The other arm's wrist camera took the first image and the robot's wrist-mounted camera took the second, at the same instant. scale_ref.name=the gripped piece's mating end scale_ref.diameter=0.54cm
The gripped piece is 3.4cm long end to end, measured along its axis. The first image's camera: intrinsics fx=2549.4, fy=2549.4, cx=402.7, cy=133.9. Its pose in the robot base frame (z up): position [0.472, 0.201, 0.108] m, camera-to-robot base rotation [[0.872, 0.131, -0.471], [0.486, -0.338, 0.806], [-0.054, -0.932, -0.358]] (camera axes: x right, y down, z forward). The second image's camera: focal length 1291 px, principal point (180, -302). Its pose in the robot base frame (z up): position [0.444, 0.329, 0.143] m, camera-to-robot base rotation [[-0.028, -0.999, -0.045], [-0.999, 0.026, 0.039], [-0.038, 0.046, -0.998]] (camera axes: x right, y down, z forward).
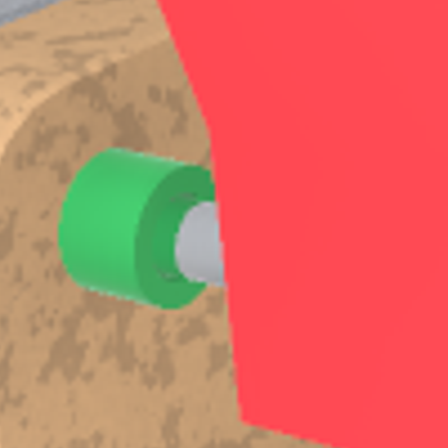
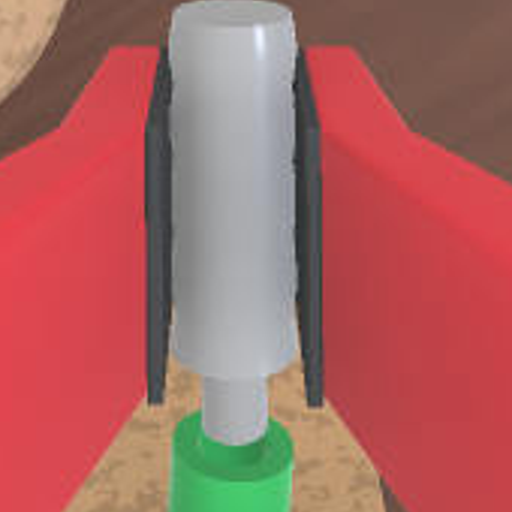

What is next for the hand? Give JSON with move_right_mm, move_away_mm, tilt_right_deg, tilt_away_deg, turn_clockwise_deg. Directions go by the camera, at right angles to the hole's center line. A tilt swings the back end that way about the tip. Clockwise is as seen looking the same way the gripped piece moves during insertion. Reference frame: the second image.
{"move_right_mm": 0.0, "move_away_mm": 0.1, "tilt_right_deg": 4, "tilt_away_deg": -2, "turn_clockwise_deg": 0}
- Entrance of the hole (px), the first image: (182, 237)
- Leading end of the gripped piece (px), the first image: (197, 240)
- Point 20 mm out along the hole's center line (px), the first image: (427, 295)
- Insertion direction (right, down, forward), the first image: [-0.82, -0.16, 0.54]
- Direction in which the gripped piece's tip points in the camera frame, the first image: [-0.86, -0.18, 0.47]
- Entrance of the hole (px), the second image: (233, 442)
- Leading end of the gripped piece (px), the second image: (234, 427)
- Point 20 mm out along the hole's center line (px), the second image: (250, 202)
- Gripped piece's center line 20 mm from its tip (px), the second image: (233, 181)
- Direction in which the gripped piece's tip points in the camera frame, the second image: [0.01, 1.00, 0.00]
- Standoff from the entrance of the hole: 1.3 mm
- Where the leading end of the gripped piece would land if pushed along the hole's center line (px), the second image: (233, 443)
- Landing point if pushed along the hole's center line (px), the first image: (181, 236)
